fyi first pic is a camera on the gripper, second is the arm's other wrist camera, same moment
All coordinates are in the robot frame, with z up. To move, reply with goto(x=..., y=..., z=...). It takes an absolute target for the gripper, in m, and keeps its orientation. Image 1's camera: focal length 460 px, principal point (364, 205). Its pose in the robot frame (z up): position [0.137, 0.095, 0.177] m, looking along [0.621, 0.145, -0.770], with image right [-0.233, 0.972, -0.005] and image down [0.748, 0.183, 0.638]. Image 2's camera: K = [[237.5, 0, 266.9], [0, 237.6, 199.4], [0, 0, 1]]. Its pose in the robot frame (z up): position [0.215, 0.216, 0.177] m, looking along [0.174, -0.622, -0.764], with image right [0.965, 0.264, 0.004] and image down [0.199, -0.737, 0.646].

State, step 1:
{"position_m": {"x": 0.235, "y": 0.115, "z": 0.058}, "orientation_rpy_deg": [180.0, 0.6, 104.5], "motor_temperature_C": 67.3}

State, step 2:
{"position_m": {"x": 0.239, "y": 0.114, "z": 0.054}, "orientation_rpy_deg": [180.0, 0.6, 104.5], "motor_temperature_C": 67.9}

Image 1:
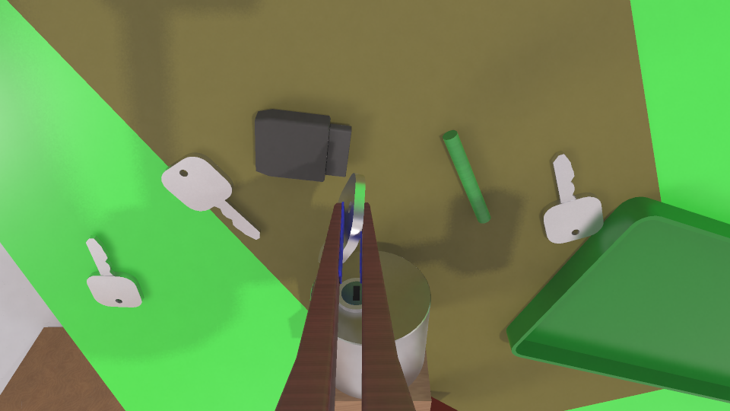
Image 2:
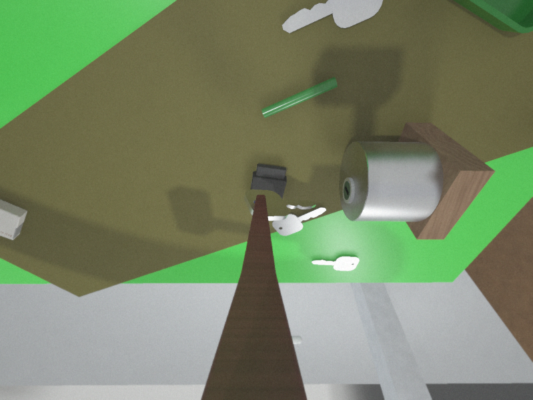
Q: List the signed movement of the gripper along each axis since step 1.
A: {"x": 0.004, "y": -0.001, "z": -0.004}
